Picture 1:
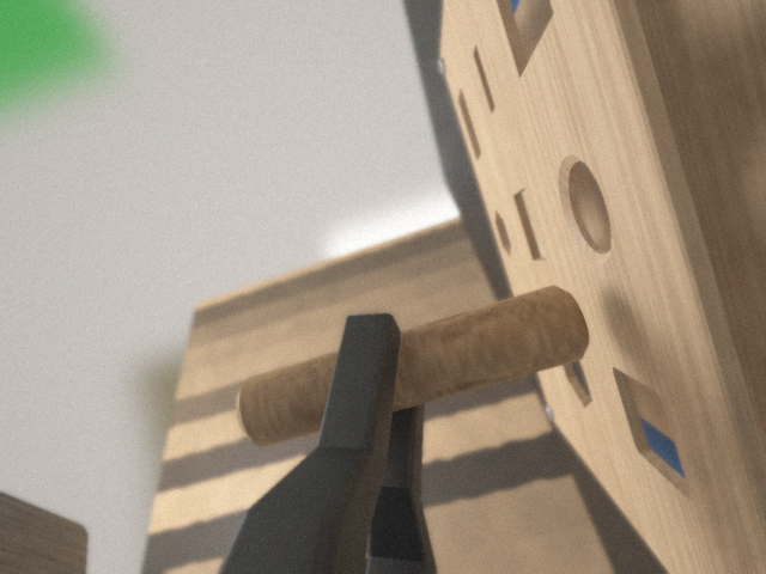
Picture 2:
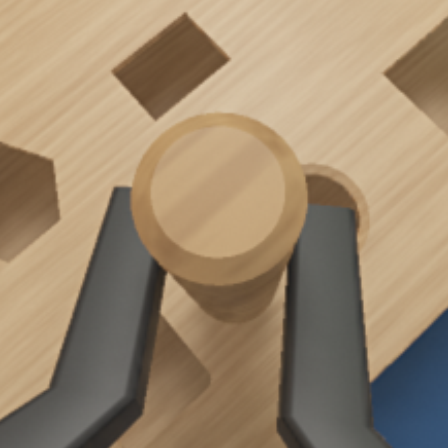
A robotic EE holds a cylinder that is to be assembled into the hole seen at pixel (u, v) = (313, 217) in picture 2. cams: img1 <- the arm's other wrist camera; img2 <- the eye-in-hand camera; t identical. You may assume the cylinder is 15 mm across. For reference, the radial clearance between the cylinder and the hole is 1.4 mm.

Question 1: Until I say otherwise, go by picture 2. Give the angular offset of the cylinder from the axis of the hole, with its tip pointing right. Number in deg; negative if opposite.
0
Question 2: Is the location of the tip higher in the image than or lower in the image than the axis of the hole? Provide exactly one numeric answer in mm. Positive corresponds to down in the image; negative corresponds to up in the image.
12.2
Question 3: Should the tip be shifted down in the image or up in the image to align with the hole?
up
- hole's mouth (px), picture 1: (582, 211)
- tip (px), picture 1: (575, 319)
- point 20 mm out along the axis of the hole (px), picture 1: (476, 245)
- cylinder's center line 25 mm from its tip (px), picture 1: (448, 355)
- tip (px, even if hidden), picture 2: (234, 279)
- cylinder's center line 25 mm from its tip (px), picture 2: (230, 260)
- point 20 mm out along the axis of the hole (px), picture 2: (324, 193)
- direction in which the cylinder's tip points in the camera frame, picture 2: [0.05, 0.33, 0.94]
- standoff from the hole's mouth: 6.5 mm
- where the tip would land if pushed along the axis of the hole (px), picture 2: (234, 283)
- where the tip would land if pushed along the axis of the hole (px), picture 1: (610, 309)
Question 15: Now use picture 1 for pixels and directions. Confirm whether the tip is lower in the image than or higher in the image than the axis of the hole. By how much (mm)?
lower, 19.0 mm
